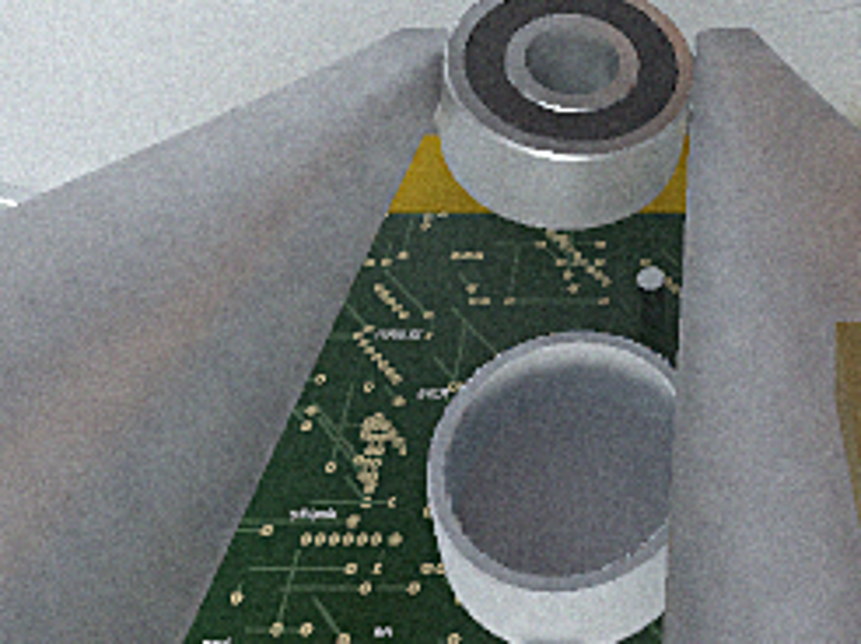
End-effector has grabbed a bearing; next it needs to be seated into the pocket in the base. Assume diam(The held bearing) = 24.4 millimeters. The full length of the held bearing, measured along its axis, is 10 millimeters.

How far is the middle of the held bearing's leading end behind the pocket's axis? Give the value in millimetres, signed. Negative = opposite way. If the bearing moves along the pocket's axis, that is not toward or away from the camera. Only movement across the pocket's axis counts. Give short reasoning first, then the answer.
Leading end at (562, 130), pocket at (569, 450)
Gap along the axis ≈ 31.0 mm
Pushed straight in, it lands at (580, 322)
Its miss has a component of 124.0 px away from the viewer
Scale that way ≈ 8.1 px/mm
Offset = 124.0 / 8.1 = 15.3 mm
So: 15.3
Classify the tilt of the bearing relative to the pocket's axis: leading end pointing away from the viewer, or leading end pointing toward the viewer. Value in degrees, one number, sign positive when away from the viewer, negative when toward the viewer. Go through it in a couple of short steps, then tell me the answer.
If it were straight, the bearing would be seen about 45° from end-on
It's seen about 42° from end-on
Its rear end leans 45 - 42 = 3° toward the viewer, so its leading end points away from the viewer
So: 3
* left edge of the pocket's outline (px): (446, 471)
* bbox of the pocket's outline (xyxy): [446, 345, 688, 573]
